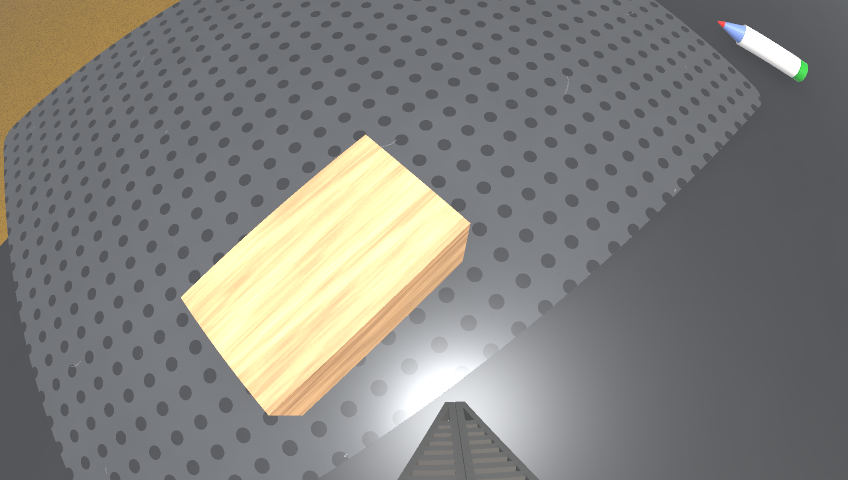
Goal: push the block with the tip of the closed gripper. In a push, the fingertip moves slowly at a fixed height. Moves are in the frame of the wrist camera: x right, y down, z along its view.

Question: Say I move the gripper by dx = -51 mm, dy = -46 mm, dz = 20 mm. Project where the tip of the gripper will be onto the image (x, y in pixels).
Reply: [334, 285]

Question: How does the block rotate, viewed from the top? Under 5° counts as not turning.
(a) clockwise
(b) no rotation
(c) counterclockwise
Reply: b
